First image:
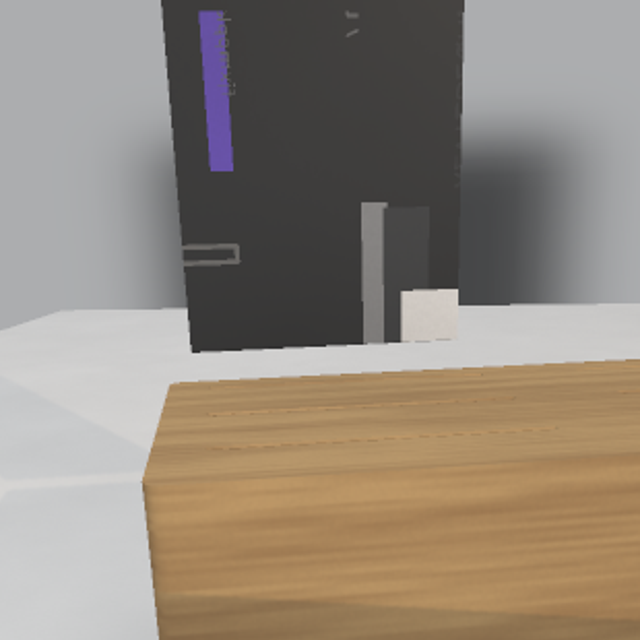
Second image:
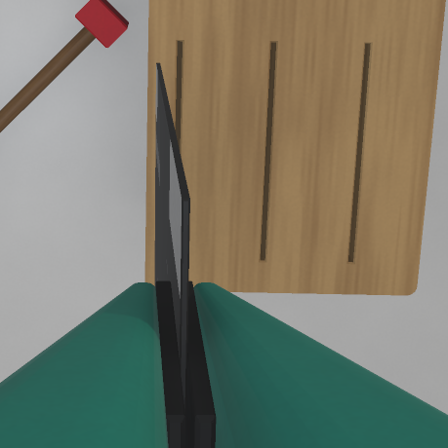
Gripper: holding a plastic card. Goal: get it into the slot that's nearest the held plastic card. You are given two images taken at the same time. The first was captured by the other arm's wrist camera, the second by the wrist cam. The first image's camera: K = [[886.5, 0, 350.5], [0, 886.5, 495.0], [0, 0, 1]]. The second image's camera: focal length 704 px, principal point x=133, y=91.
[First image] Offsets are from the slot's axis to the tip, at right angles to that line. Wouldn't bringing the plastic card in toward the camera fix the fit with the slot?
Yes
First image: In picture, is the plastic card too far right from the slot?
No
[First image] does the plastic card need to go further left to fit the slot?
no
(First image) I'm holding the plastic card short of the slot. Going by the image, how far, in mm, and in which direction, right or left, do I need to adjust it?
4.3 mm, right
